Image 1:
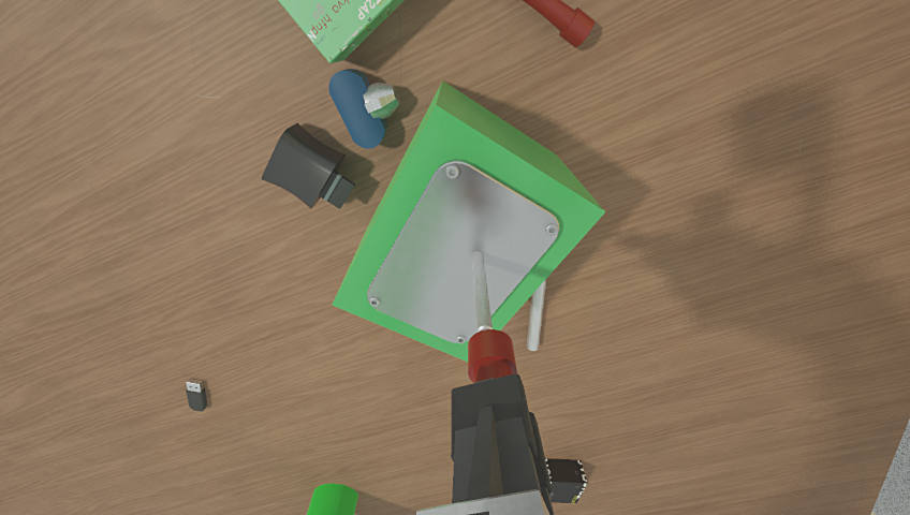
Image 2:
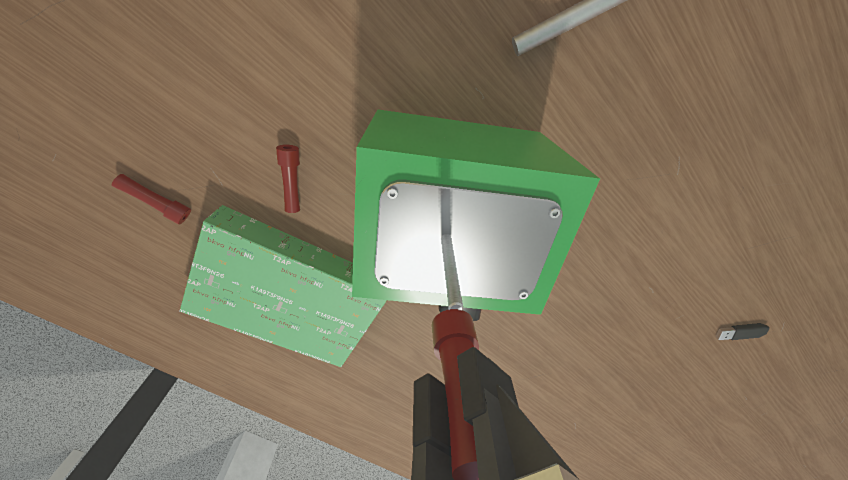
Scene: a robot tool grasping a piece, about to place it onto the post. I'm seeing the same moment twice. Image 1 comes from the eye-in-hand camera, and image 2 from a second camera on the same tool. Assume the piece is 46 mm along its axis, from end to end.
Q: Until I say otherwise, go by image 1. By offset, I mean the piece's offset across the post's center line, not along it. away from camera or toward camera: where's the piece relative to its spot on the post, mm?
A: toward camera, 1.6 mm
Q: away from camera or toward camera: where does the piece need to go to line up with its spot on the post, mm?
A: away from camera, 1.6 mm
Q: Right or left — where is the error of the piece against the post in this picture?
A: Right
